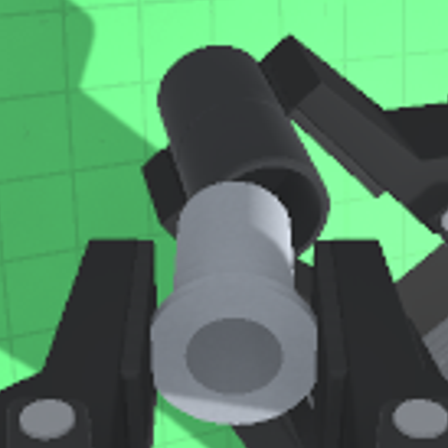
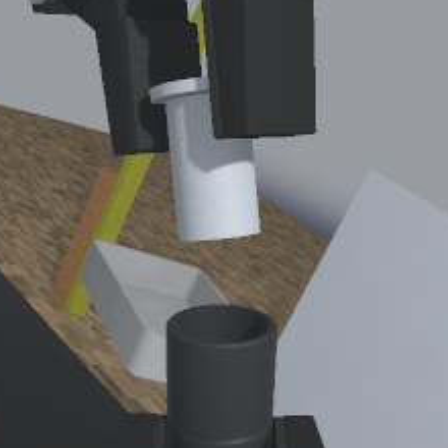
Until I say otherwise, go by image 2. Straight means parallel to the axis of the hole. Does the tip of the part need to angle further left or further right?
Further left

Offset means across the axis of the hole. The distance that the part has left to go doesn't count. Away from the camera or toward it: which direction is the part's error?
Away from the camera.

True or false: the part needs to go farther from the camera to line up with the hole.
False

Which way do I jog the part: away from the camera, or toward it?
toward

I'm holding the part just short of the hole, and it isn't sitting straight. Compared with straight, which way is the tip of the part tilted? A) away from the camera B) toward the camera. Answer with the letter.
B

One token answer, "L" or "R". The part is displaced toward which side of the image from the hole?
L
